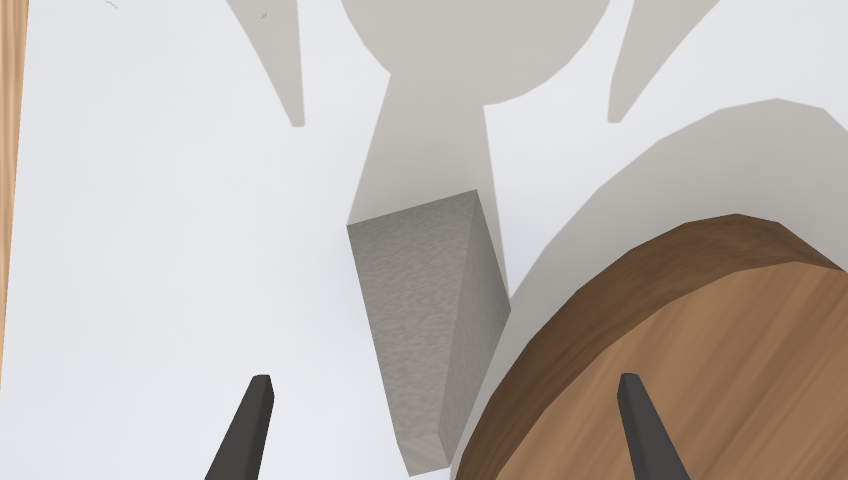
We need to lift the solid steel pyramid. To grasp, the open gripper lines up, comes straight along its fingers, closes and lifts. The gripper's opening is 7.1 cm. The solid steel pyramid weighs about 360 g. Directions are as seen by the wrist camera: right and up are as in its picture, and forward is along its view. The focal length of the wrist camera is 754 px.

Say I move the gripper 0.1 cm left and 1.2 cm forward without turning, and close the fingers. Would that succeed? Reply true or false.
true

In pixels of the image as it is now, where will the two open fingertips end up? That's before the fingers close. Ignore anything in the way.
[278, 372] and [598, 371]

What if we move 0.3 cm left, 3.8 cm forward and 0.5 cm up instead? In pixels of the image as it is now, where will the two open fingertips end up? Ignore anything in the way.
[291, 337] and [569, 336]

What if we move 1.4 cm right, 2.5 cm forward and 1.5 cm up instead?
[350, 303] and [649, 301]
